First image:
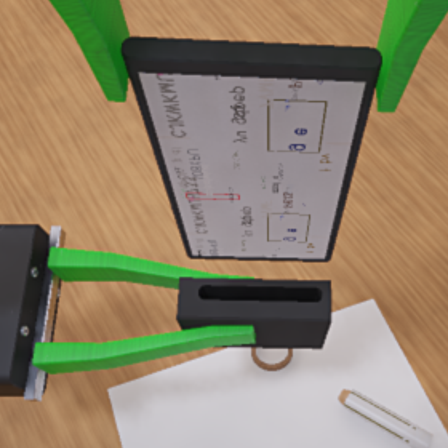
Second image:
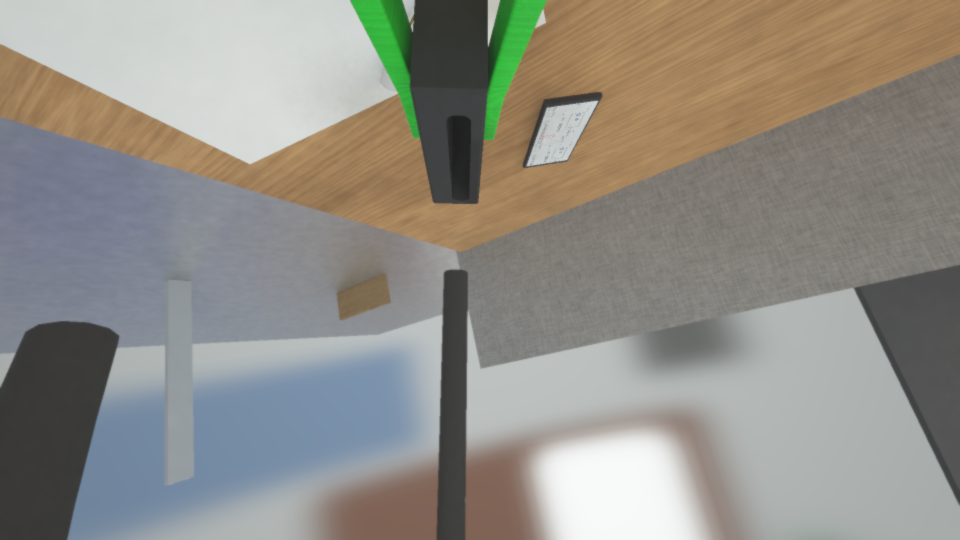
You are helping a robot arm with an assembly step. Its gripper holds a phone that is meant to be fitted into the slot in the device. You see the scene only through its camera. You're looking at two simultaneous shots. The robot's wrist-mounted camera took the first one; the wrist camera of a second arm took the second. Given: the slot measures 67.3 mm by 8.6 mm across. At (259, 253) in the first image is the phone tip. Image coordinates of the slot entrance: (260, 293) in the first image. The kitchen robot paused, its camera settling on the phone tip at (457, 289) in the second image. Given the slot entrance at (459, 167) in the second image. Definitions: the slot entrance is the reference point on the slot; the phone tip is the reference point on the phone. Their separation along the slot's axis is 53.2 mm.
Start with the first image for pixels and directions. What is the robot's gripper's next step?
It's lined up and straight, so push it straight in.
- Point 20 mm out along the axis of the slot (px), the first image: (260, 280)
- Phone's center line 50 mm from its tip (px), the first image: (257, 199)
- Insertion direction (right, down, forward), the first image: [-0.06, 0.33, 0.94]
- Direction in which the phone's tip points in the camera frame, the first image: [-0.06, 0.33, 0.94]
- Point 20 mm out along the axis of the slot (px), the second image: (459, 210)
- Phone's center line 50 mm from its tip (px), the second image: (455, 427)
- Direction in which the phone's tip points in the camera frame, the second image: [0.00, -0.97, 0.24]
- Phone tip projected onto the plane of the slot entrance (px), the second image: (459, 167)
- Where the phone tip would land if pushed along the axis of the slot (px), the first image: (260, 293)
